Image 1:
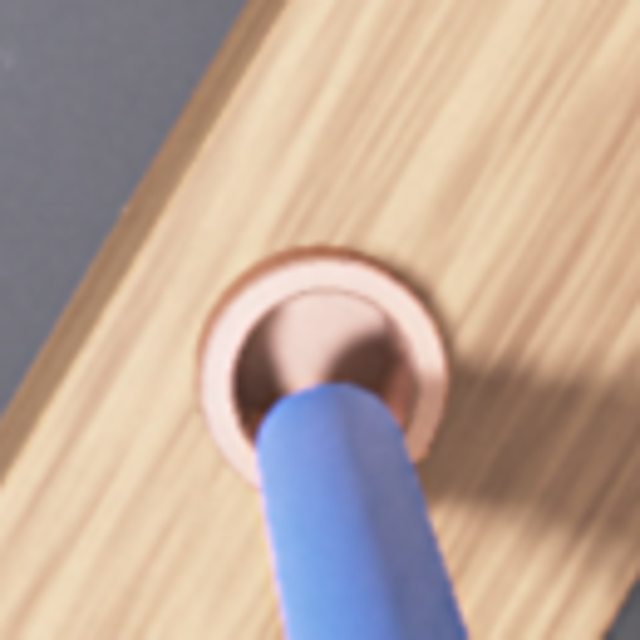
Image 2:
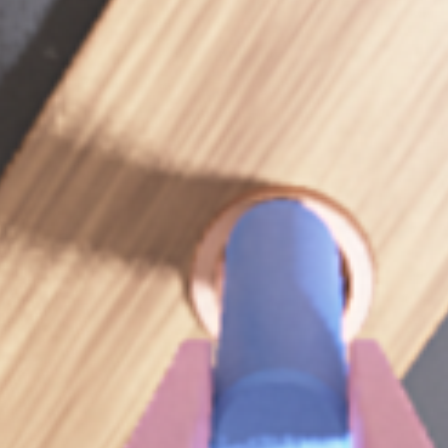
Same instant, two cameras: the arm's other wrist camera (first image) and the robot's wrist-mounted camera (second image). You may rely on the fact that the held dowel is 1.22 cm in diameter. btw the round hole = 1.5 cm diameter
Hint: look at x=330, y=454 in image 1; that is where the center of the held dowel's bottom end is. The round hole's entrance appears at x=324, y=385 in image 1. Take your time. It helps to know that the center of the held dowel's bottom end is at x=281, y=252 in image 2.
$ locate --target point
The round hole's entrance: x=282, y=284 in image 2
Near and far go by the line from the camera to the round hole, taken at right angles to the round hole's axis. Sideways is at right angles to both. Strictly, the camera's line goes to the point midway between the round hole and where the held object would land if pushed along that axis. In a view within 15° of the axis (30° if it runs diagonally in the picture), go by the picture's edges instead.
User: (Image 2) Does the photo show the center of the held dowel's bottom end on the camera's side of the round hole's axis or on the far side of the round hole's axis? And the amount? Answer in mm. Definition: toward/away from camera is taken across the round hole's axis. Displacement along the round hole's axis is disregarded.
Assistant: 5 mm to the camera's side
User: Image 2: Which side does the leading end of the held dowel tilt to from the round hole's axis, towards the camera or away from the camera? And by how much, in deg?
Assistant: 1 degree away
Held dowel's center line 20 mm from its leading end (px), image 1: x=354, y=548
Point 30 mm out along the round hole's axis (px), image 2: x=261, y=369
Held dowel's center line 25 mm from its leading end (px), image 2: x=281, y=318
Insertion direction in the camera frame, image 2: [0.07, -0.27, 0.96]
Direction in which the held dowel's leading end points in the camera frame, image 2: [0.00, -0.26, 0.97]
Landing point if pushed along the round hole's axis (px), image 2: x=283, y=244
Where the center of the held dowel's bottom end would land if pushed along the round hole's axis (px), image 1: x=324, y=441
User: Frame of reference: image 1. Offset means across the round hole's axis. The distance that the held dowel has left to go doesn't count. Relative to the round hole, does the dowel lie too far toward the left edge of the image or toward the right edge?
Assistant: It lies too far toward the left edge.
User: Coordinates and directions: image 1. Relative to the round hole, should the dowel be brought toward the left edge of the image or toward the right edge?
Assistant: It should be brought toward the right edge.
